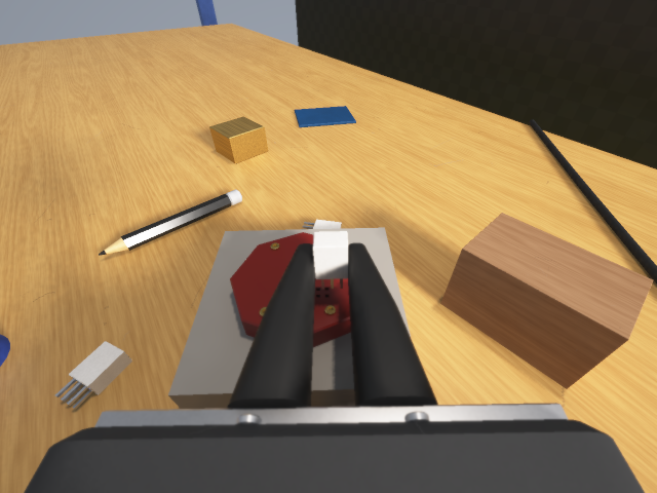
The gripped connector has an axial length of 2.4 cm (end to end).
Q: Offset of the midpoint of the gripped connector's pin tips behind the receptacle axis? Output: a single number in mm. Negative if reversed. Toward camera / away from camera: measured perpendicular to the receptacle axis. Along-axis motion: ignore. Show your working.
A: Tip at (332, 284), receptacle at (318, 292)
Gap along the axis ≈ 5.1 mm
Pushed straight in, it lands at (332, 292)
Its miss has a component of 0.8 px toward the viewer
Scale that way ≈ 1.96 px/mm
Offset = 0.8 / 1.96 = 0.4 mm
Final answer: -0.4
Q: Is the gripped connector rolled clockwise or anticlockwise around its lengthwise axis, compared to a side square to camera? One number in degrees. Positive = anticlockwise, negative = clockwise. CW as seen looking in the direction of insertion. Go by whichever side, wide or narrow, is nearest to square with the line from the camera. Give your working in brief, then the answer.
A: Across its tip, its midline runs from (321, 284) to (342, 284)
Square to the camera, that would run from (321, 284) to (342, 283)
So it's rolled about 1° clockwise
Final answer: -1
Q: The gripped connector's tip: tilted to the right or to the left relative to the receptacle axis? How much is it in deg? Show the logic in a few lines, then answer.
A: Tip at (332, 284)
20 mm back along its center line: (330, 246)
If it were straight, that would be at (331, 246)
The difference has a component of 1.1 px to the left
At about 2.91 px/mm, that's 1.1 / 2.91 = 0.4 mm
Its rear end leans asin(0.4 / 20) = 1° that way, so its tip points to the right
Final answer: 1° right
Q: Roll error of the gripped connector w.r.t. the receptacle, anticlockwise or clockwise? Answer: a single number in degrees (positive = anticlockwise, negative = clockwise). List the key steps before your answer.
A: Across its tip, its midline runs from (321, 284) to (342, 284)
Matched to the receptacle, that would run from (321, 284) to (342, 283)
So it's rolled about 1° clockwise
Final answer: -1
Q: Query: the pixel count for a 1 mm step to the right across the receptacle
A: 2.5
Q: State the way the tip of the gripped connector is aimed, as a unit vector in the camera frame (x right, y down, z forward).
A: [0.02, 0.72, 0.69]
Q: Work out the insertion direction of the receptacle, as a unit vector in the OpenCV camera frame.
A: [0.00, 0.72, 0.69]
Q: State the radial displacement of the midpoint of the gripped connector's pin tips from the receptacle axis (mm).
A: 5.7
